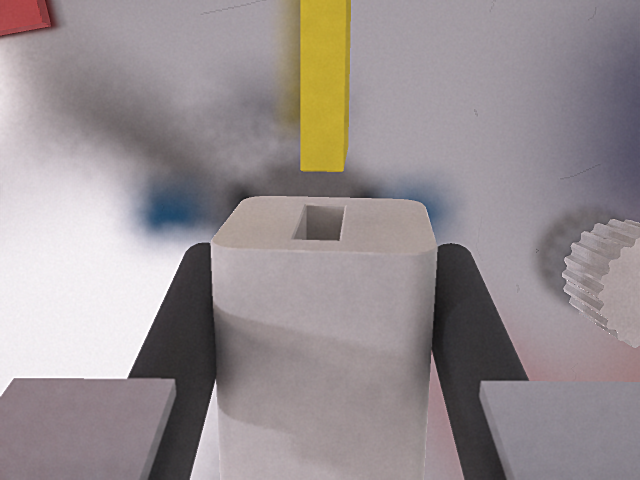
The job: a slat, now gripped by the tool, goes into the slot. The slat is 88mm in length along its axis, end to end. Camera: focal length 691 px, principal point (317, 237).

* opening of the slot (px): (321, 220)
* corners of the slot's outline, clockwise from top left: (306, 203), (344, 204), (339, 240), (292, 238)
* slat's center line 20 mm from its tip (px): (328, 16)
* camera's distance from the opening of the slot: 10.8 cm
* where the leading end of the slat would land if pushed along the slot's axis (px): (325, 225)
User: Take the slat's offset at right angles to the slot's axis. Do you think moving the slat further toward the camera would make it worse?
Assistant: Yes
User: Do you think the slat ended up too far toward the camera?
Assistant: Yes
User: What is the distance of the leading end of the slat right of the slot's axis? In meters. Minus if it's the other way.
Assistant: 0.0007
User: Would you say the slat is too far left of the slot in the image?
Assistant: No
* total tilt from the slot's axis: 0.1°
